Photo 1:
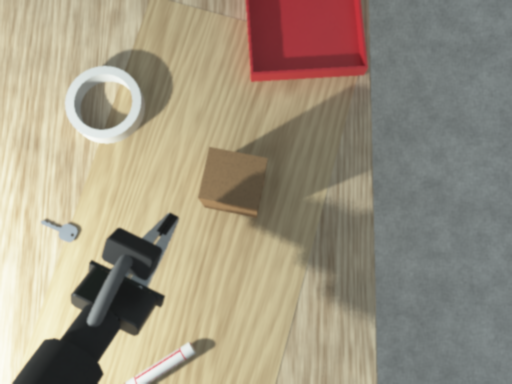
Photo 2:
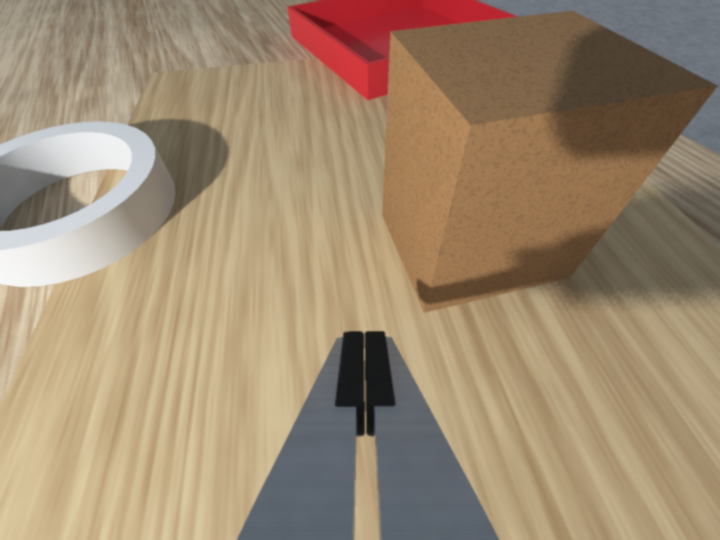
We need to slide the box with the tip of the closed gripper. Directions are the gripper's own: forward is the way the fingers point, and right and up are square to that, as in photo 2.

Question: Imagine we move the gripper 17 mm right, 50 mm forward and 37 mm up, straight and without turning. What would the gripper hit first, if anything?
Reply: The box

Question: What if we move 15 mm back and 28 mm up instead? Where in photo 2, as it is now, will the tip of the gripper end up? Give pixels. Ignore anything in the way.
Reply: [364, 265]

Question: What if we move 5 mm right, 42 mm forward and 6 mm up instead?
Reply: [375, 282]
